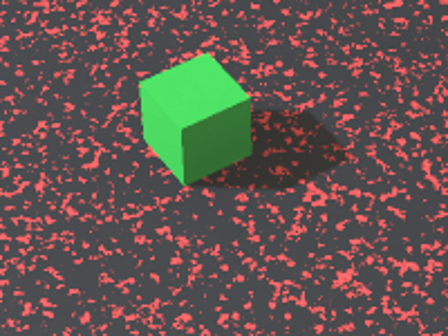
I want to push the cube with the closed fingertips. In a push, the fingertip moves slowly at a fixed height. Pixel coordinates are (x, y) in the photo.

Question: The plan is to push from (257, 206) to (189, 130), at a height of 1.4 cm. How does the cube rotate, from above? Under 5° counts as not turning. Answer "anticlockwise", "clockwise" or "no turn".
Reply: clockwise
